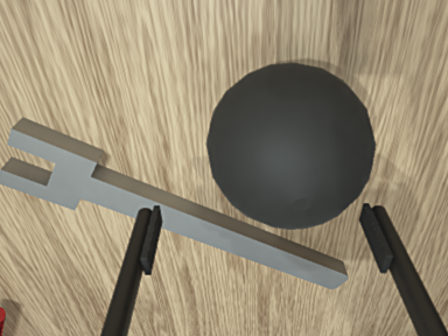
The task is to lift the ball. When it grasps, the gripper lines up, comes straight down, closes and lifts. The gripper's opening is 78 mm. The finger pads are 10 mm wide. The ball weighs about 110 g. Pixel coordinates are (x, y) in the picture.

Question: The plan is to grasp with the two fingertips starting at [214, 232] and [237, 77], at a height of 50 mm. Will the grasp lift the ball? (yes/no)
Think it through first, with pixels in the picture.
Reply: Way in: clear.
The fingers overlap it by 12 mm from their tips.
They meet a corner or a slope.
That's too steep for friction to hold.
Answer: no
